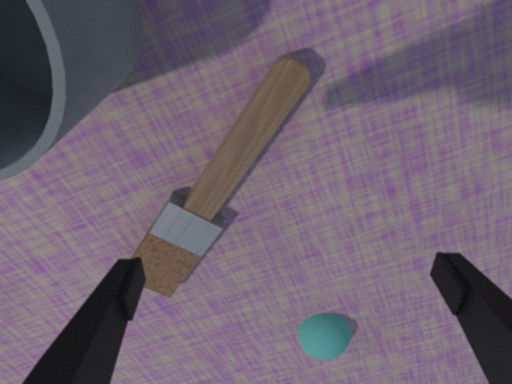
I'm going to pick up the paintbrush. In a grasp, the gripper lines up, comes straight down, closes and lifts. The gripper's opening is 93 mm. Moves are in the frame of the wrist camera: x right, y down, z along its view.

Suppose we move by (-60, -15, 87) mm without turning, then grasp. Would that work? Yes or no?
No
